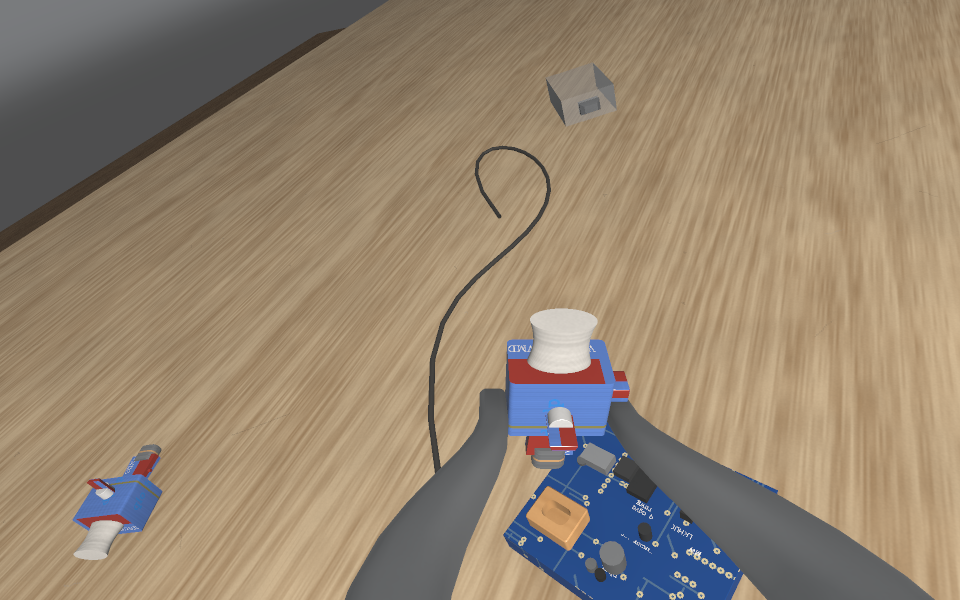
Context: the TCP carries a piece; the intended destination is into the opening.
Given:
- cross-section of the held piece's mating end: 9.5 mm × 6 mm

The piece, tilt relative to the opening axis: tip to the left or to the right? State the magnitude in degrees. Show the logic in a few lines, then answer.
Tip at (547, 460)
50 mm back along its center line: (562, 328)
If it were straight, that would be at (504, 344)
The difference has a component of 60.5 px to the right
At about 4.23 px/mm, that's 60.5 / 4.23 = 14.3 mm
Its top leans asin(14.3 / 50) = 17° that way, so its tip points to the left
Answer: Left, 17°

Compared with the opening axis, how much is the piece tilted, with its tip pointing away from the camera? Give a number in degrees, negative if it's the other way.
0

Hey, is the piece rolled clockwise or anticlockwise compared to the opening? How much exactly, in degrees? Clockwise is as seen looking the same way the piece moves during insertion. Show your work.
Across its tip, its midline runs from (531, 460) to (562, 460)
Matched to the opening, that would run from (534, 452) to (560, 469)
So it's rolled about 41° anticlockwise
Answer: Anticlockwise, 41°

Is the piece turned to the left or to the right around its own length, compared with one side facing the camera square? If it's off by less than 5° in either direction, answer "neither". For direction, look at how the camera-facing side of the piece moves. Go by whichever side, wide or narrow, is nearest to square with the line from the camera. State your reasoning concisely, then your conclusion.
Across its tip, its midline runs from (531, 460) to (562, 460)
Square to the camera, that would run from (531, 458) to (562, 463)
So it's rolled about 11° to the right
Answer: Right

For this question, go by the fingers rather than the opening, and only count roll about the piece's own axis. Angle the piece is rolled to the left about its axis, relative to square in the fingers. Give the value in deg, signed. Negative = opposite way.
0

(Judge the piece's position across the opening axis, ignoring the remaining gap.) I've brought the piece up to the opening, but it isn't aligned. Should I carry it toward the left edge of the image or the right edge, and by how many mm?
The left edge, 3.2 mm

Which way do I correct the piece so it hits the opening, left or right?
left
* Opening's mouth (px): (556, 512)
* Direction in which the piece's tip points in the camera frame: [0.00, 0.80, 0.59]
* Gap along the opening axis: 29.9 mm
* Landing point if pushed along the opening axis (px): (565, 510)
